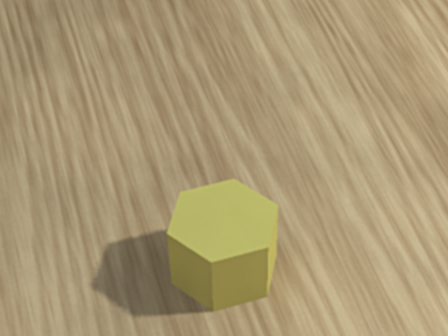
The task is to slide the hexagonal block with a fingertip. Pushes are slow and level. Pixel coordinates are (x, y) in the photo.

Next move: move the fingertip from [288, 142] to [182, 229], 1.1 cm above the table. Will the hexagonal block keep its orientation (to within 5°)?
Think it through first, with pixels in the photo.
In the photo, it goes mostly left.
The center of mass is at [223, 244].
The push's line passes above the center of mass.
Pushing left, above the center of mass, turns it counterclockwise.
Answer: No.
